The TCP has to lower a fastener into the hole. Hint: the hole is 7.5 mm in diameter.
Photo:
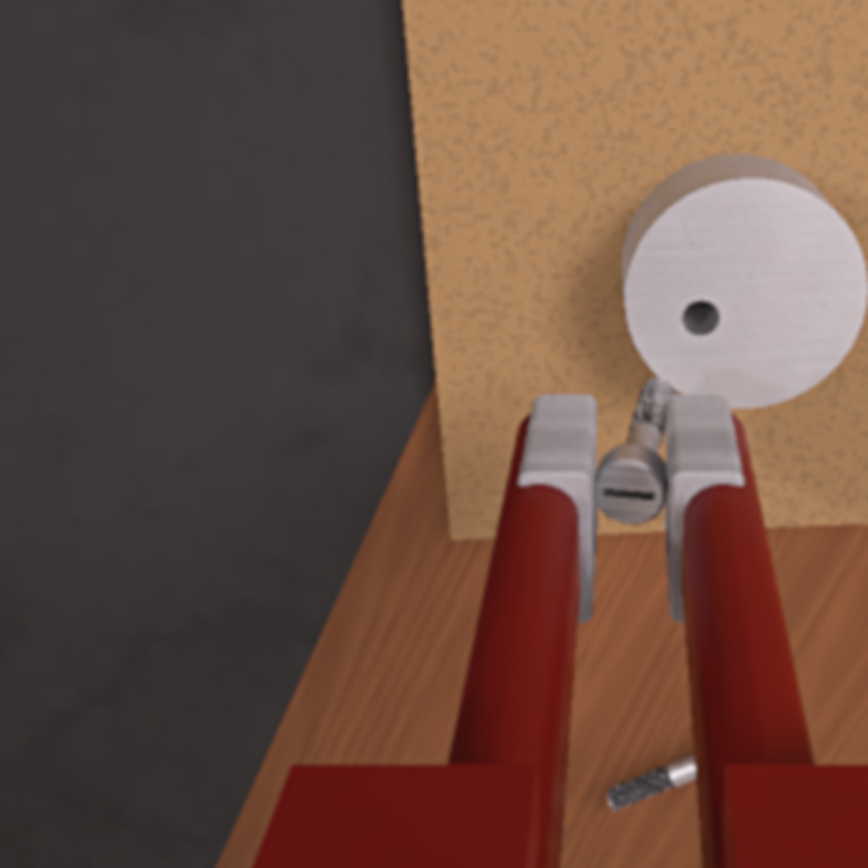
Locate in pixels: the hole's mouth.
x=700, y=318
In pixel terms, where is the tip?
x=658, y=391
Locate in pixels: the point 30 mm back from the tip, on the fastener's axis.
x=633, y=477
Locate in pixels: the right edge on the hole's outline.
x=719, y=314
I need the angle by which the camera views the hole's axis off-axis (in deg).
21°
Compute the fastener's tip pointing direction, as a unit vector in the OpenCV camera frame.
[0.15, -0.36, 0.92]
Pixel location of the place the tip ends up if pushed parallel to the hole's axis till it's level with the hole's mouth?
x=652, y=348
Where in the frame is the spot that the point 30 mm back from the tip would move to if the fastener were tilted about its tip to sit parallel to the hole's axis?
x=669, y=471
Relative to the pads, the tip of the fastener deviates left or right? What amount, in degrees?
right, 9°
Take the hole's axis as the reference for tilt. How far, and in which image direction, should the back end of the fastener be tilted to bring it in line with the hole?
11° to the right
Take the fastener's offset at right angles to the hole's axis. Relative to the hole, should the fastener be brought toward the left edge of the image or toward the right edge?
It should be brought toward the right edge.
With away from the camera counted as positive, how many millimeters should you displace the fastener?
-4.2 mm
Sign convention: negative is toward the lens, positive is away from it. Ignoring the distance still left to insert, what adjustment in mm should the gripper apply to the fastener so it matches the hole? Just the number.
-4.2
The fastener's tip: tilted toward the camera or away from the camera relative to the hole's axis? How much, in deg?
0°
